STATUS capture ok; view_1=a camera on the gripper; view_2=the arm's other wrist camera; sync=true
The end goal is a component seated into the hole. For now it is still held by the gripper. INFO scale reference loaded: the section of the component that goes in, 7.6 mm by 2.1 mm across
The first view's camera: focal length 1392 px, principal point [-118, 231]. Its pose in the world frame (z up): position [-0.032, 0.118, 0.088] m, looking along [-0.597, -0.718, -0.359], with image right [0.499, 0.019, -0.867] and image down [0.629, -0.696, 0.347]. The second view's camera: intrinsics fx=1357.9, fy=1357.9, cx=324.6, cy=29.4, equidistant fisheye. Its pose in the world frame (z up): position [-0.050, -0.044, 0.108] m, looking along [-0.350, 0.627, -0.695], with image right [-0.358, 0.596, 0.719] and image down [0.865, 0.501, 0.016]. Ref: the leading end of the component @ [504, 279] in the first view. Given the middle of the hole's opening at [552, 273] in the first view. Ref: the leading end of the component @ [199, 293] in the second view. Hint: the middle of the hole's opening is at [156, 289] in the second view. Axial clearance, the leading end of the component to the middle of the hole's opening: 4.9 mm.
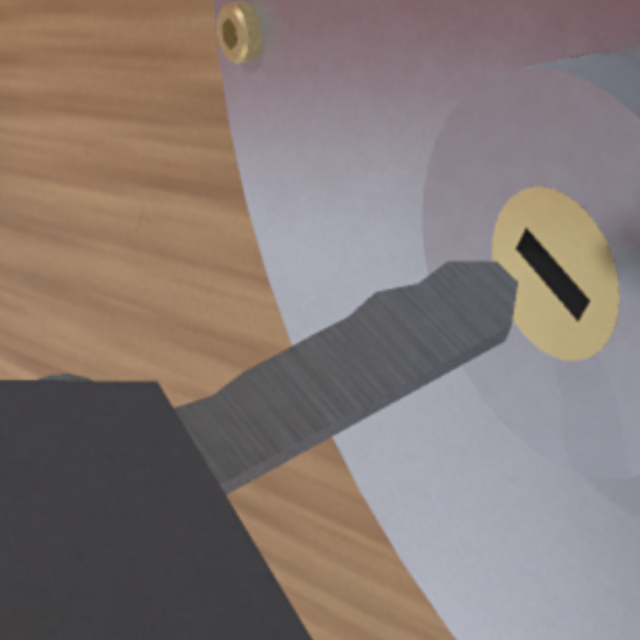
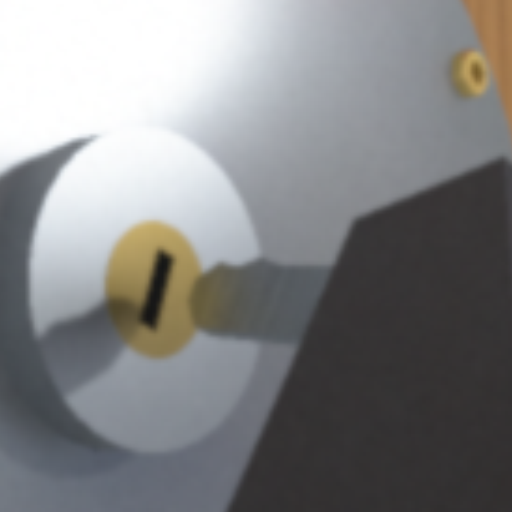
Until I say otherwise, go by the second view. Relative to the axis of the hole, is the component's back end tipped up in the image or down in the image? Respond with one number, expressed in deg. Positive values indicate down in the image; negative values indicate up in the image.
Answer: 4
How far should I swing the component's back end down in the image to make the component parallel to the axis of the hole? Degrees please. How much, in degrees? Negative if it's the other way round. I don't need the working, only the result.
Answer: -4
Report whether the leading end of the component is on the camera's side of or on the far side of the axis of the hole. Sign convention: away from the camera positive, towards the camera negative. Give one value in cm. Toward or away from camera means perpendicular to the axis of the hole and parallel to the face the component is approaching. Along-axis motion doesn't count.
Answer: 0.09
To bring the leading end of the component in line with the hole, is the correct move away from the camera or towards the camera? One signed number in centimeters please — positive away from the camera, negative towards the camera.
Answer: -0.09
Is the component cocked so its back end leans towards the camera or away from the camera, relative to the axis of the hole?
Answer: Towards
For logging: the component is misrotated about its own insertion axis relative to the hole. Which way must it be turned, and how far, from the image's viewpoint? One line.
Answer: counterclockwise 2 degrees
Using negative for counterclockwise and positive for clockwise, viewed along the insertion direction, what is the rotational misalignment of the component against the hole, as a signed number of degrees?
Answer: +2°
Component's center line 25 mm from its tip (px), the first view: [225, 430]
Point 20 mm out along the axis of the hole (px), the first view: [320, 329]
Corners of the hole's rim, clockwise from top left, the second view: [157, 247], [174, 257], [155, 332], [138, 322]
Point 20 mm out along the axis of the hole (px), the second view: [316, 277]
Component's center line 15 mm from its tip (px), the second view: [295, 299]
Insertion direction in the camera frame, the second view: [-0.78, 0.18, 0.60]
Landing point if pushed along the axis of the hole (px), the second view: [163, 296]
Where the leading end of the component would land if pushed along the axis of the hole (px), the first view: [559, 266]
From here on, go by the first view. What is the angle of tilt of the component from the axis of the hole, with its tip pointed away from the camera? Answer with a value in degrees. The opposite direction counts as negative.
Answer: -3
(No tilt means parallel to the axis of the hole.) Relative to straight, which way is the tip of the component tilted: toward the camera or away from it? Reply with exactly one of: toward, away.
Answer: toward
